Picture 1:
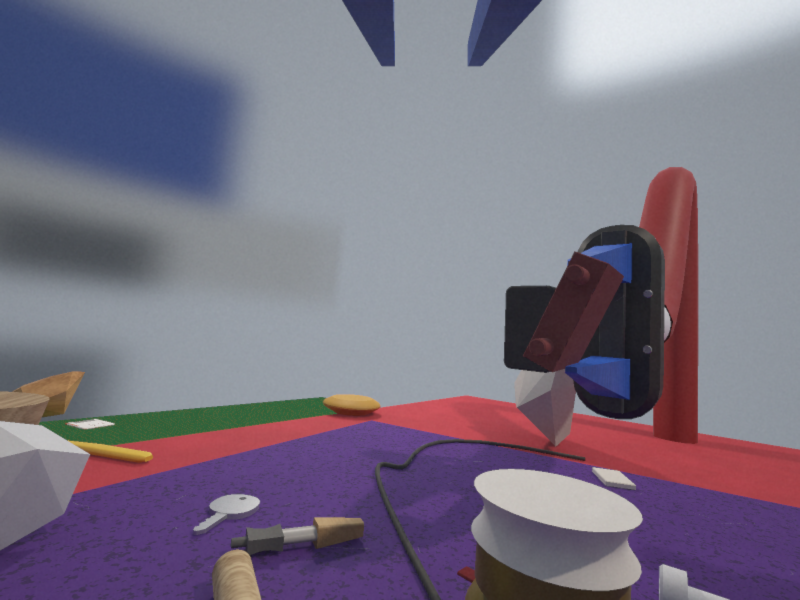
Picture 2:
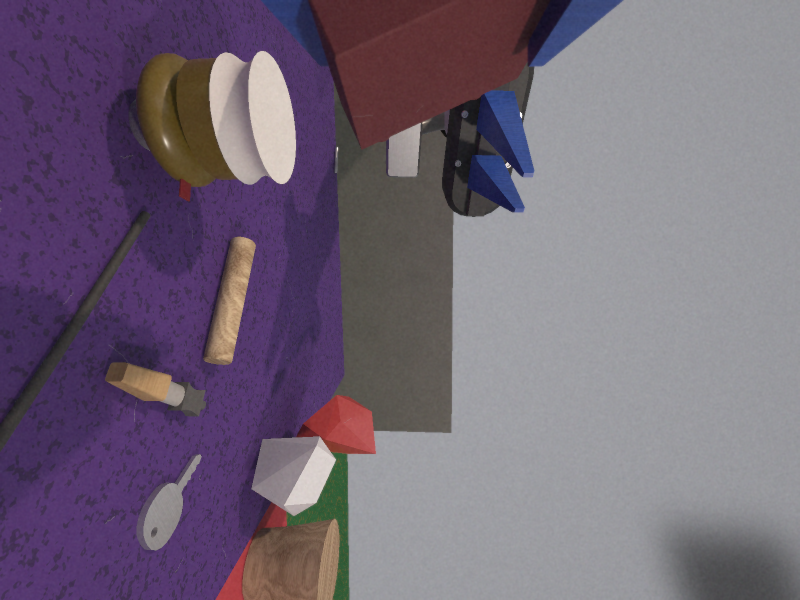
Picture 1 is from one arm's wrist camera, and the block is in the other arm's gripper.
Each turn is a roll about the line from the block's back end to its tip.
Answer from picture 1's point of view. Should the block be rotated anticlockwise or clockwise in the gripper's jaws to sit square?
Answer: anticlockwise
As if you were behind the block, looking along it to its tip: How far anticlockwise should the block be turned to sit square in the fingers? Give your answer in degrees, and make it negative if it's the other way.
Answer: -24
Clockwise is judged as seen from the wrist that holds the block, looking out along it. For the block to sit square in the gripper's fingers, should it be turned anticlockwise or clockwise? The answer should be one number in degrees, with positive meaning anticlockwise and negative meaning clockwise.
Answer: -24
